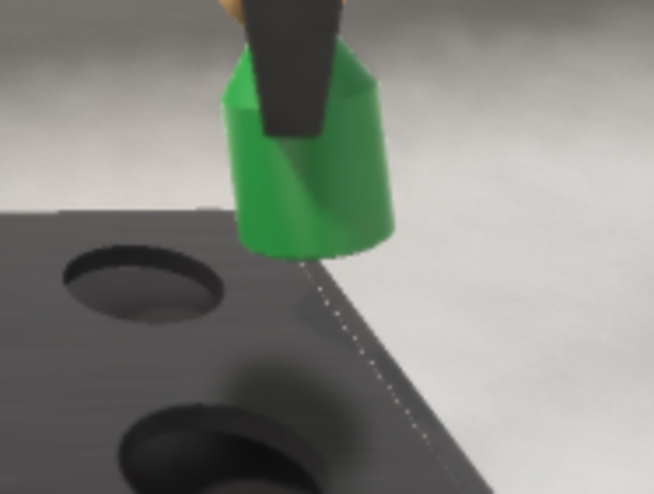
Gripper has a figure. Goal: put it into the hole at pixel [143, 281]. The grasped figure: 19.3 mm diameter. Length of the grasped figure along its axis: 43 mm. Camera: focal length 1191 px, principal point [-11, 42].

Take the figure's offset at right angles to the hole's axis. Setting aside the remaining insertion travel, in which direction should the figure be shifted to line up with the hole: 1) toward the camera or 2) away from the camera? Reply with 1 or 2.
2
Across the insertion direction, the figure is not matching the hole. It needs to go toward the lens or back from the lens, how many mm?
Back from the lens, 6 mm.
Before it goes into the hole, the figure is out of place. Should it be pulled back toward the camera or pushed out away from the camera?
Pushed out
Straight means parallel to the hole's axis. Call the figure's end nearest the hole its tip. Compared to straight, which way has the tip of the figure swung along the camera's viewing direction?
Toward the camera
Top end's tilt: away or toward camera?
away
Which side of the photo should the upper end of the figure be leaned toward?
The right.
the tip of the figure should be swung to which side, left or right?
left
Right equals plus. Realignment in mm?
-22 mm
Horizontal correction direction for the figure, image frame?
left
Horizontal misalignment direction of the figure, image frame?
right
